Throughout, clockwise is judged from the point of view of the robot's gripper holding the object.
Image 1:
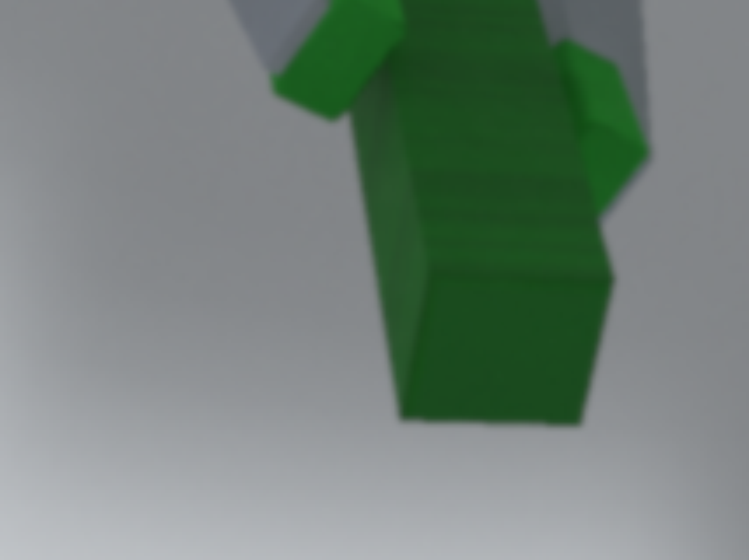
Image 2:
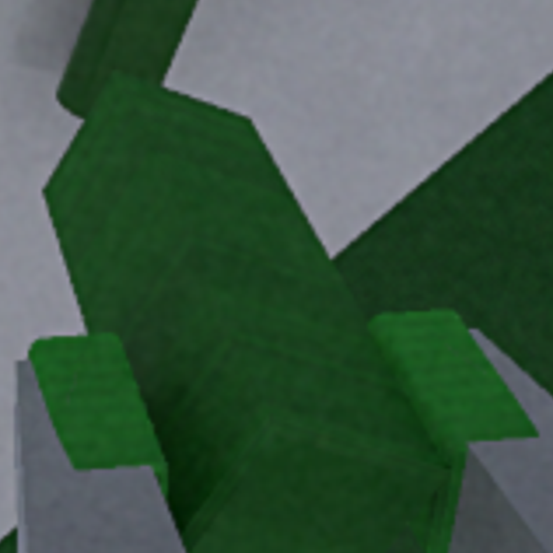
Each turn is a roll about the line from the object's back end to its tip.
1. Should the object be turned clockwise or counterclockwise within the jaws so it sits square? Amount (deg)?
counterclockwise, 25.5°
